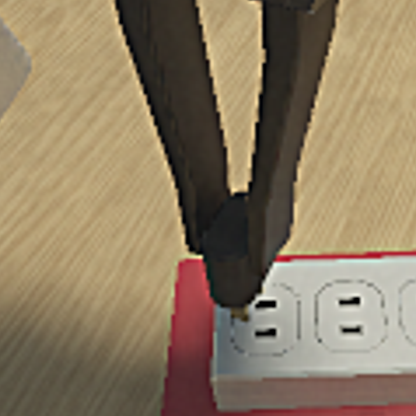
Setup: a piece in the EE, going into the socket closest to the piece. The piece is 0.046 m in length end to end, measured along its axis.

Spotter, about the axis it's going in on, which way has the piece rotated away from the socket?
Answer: Clockwise

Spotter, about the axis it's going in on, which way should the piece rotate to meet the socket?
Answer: Counterclockwise

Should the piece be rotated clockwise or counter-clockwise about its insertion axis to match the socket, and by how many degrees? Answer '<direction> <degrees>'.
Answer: counter-clockwise 22

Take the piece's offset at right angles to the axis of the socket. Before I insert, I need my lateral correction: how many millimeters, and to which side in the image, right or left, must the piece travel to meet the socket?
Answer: 5.7 mm, right

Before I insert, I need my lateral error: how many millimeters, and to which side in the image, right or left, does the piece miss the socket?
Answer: 5.7 mm, left

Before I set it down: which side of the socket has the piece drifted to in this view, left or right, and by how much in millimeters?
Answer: Left, 5.7 millimeters
